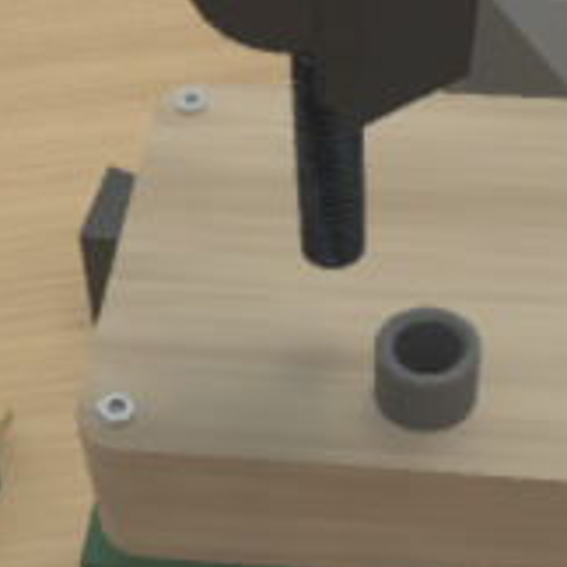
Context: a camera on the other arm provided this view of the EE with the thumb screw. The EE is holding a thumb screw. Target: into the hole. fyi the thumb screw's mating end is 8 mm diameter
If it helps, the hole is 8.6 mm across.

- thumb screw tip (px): (333, 249)
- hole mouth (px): (428, 343)
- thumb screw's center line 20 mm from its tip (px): (328, 112)
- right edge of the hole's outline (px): (464, 344)
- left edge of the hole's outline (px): (392, 343)
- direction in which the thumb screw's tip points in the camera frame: [0.05, 0.61, 0.79]
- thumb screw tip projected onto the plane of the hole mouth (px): (334, 285)
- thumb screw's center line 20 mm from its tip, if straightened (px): (330, 116)
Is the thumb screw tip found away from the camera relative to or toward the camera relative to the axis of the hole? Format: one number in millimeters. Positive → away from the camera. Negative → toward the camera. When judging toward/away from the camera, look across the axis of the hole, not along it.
9.5
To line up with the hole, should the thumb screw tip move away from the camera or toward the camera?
toward
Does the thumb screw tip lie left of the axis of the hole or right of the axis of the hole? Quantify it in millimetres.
left, 11.5 mm
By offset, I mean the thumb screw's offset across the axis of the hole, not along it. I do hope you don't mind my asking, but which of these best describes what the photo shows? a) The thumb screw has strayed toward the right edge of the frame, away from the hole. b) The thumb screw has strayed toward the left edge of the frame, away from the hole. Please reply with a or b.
b
